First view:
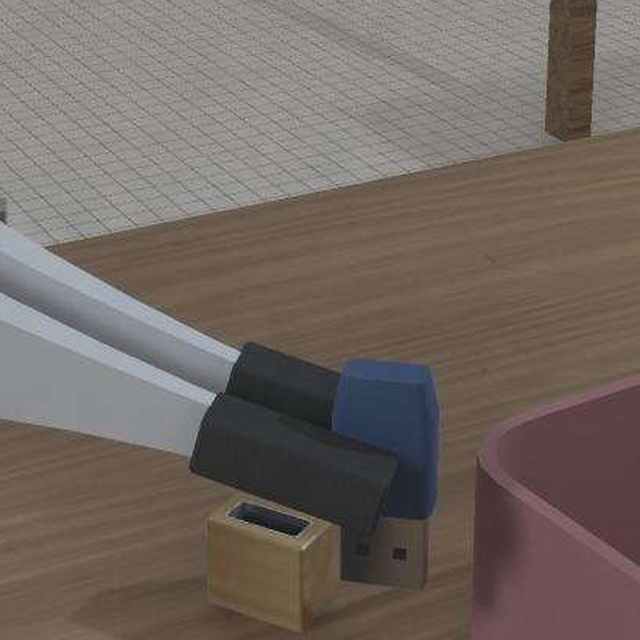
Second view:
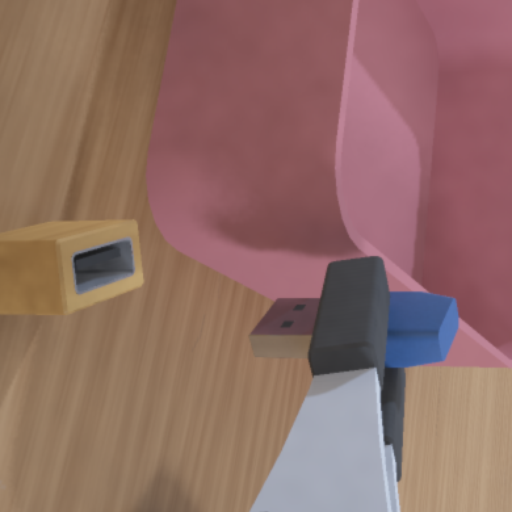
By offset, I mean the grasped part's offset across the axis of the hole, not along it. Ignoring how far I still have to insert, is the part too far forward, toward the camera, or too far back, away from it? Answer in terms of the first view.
It's too far forward.

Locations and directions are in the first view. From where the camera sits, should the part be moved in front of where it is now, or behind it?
behind

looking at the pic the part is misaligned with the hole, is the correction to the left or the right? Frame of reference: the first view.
to the left

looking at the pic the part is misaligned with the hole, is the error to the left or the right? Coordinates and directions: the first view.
to the right

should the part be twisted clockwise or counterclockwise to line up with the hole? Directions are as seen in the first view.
clockwise

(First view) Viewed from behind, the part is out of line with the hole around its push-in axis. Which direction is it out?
Counterclockwise

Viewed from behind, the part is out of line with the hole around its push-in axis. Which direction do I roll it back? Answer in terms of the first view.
Clockwise
